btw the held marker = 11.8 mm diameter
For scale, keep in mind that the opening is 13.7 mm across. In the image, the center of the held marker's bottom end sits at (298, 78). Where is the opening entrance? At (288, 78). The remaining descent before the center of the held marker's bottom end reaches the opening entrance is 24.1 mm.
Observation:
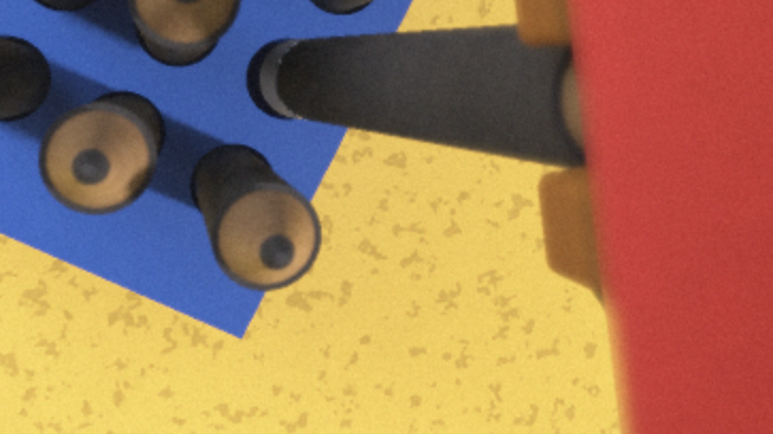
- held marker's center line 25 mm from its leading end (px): (336, 80)
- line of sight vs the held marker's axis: 11 degrees
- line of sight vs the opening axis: 5 degrees
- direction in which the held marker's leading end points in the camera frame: [-0.39, 0.01, 0.92]
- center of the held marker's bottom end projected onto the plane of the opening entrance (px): (285, 78)
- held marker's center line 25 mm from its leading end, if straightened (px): (315, 77)
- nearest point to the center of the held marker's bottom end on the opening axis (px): (301, 78)

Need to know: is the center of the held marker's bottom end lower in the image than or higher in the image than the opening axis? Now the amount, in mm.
0.0 mm

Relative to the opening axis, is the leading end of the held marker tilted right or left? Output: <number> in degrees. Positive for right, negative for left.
-6

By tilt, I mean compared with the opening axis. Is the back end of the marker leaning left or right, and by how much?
Right, 6°

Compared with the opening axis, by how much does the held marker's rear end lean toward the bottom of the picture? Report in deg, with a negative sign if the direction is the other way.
1

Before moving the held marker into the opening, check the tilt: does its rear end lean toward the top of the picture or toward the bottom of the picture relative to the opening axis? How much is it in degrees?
down, 1 degree
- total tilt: 6 degrees
